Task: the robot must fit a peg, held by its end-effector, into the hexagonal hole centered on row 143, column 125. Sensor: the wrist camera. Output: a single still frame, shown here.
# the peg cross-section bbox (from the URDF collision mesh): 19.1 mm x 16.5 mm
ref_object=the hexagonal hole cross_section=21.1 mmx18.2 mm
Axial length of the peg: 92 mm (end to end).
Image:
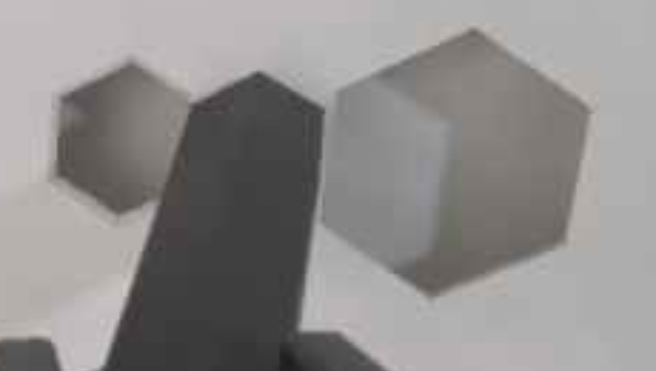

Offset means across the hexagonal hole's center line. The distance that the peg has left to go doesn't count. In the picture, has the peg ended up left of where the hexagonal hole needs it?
No
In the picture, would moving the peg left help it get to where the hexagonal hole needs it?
Yes
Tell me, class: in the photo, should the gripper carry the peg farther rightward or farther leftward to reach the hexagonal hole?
It should carry it farther leftward.
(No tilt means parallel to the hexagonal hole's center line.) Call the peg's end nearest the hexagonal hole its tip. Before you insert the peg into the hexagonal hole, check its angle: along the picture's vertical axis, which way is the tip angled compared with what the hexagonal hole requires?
Up
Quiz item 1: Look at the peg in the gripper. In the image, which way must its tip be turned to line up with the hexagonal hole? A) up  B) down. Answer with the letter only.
B
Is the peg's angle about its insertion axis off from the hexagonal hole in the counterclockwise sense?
Yes.
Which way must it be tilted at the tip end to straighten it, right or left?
left
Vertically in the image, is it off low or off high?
High
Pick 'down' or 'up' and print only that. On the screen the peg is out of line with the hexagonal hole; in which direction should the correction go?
down
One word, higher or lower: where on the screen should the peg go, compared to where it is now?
lower
